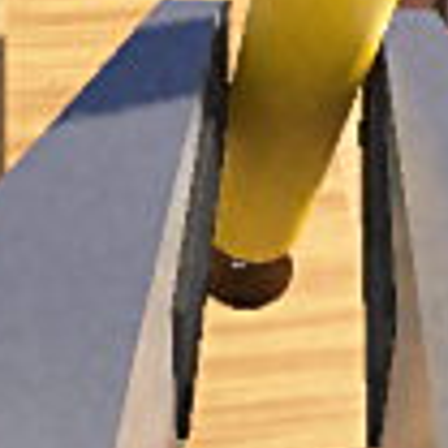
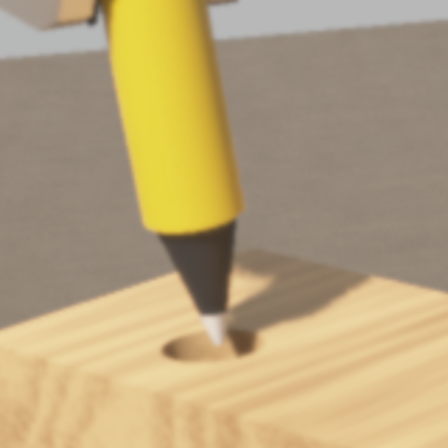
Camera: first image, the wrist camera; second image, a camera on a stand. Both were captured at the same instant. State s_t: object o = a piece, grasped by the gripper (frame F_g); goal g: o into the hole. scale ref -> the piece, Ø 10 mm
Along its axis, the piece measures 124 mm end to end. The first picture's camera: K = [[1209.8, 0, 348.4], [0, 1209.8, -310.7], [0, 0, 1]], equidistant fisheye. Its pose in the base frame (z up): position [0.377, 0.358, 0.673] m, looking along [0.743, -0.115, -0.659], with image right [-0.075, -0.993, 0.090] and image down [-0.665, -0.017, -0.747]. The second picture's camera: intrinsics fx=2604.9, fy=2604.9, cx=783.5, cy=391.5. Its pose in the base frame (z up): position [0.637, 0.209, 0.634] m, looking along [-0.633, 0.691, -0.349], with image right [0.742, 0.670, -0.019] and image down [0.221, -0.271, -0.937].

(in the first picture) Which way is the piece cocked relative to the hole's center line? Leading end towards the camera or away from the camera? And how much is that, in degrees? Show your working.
Leading end at [238, 263]
50 mm back along its center line: [312, 28]
If it were straight, that would be at [249, 20]
The difference has a component of 3.0 px towards the camera
At about 11.25 px/mm, that's 3.0 / 11.25 = 0.3 mm
Its rear end leans asin(0.3 / 50) = 0° that way
Final answer: 0°
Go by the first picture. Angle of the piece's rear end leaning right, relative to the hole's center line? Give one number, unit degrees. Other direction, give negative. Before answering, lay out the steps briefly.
Leading end at [238, 263]
50 mm back along its center line: [312, 28]
If it were straight, that would be at [249, 20]
The difference has a component of 63.2 px right
At about 13.52 px/mm, that's 63.2 / 13.52 = 4.7 mm
Its rear end leans asin(4.7 / 50) = 5° that way, so its leading end points left
Final answer: 5
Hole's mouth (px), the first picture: [244, 266]
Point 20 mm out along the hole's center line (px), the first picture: [248, 192]
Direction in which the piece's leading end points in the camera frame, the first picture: [-0.18, 0.73, 0.65]
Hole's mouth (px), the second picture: [213, 345]
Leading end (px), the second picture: [219, 342]
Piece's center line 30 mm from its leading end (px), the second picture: [164, 59]
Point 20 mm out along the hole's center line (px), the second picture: [193, 155]
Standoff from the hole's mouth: 0.2 mm
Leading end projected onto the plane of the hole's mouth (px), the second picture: [219, 344]
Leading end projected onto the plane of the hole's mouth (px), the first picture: [238, 264]
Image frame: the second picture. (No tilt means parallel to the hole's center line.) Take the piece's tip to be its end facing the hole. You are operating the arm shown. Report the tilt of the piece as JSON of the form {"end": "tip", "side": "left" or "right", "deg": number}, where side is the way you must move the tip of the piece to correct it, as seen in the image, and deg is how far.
{"end": "tip", "side": "left", "deg": 5}
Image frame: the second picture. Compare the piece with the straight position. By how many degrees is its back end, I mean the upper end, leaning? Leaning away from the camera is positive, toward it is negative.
-2°
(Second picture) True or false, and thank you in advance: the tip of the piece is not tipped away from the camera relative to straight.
False
